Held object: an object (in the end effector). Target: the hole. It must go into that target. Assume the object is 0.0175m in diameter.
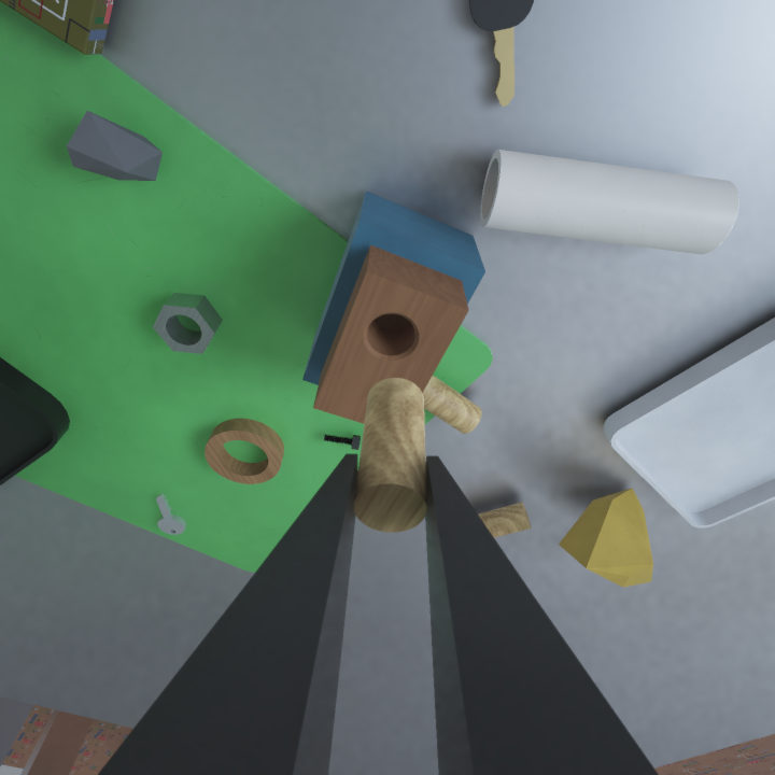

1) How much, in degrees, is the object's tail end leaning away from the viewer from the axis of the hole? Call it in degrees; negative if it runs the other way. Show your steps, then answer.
If it were straight, the object would be seen about 39° from end-on
It's seen about 37° from end-on
Its tail end leans 39 - 37 = 2° toward the viewer, so its tip points away from the viewer
Final answer: -2
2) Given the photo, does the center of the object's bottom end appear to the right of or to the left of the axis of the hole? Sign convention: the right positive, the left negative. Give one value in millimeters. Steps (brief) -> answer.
Tip at (395, 400), hole at (391, 337)
Gap along the axis ≈ 33.4 mm
Pushed straight in, it lands at (396, 344)
Its miss has a component of 5.6 px to the right
Scale that way ≈ 2.75 px/mm
Offset = 5.6 / 2.75 = 2.0 mm
Final answer: 2.0
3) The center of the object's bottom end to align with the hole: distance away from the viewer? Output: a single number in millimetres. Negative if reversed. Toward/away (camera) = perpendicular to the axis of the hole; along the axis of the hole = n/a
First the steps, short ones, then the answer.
Tip at (395, 400), hole at (391, 337)
Gap along the axis ≈ 33.4 mm
Pushed straight in, it lands at (396, 344)
Its miss has a component of 6.8 px away from the viewer
Scale that way ≈ 2.36 px/mm
Offset = 6.8 / 2.36 = 2.9 mm
Final answer: -2.9
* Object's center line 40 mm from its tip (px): (390, 501)
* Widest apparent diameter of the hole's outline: 49 px
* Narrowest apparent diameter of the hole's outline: 42 px
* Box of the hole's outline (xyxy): [366, 315, 415, 357]
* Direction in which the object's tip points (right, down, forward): [0.05, -0.58, 0.81]
